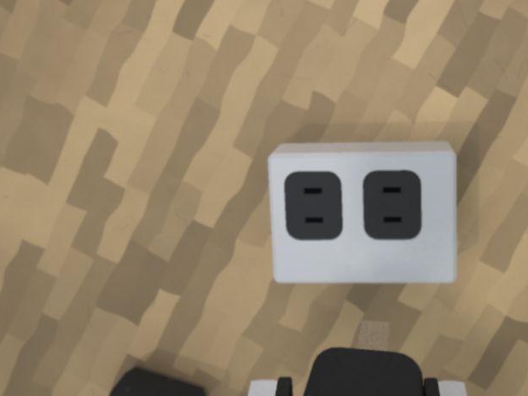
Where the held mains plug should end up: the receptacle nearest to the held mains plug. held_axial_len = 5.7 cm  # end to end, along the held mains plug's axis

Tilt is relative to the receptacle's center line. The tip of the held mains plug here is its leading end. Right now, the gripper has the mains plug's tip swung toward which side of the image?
Right
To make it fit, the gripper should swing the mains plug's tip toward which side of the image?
Left
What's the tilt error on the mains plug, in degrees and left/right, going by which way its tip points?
4° right
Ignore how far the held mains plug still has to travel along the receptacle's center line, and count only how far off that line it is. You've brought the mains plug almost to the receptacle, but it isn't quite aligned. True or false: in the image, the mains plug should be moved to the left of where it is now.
False
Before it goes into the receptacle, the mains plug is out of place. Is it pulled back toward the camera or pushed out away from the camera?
Pushed out
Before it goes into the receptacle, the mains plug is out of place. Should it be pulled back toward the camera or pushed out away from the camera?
Pulled back
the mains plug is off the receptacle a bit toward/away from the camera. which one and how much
away, 3 mm
